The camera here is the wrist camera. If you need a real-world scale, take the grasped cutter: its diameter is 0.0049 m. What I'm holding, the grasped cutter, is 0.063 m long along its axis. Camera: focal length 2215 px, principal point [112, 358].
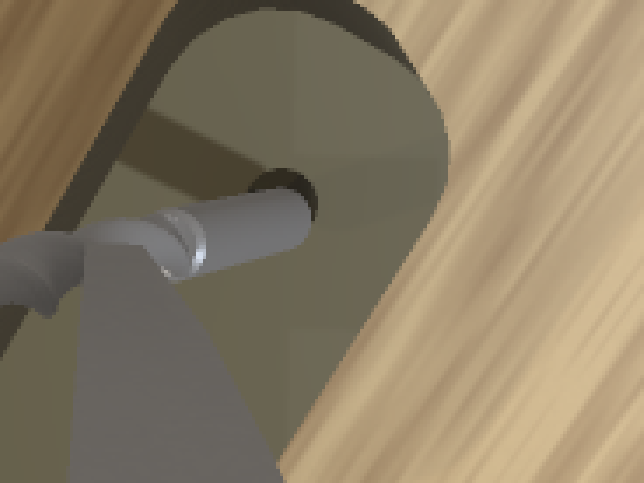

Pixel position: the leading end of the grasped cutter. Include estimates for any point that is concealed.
[282, 218]
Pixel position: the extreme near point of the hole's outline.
[272, 169]
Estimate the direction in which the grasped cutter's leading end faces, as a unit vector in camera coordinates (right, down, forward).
[0.33, -0.12, 0.93]
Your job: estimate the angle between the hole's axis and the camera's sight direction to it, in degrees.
15 degrees
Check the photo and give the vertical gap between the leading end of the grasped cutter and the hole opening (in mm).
4 mm
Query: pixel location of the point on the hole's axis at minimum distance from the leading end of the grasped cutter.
[284, 217]
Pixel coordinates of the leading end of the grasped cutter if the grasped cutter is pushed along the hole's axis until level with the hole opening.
[279, 205]
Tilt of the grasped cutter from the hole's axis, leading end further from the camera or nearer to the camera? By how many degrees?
further, 16 degrees
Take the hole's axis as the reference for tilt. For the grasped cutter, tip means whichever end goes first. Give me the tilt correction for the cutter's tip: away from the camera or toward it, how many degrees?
Toward the camera, 16°
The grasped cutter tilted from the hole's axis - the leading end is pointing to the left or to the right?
right
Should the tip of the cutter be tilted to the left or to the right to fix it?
The tip should be tilted to the left.
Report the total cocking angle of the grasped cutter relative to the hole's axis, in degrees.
22 degrees
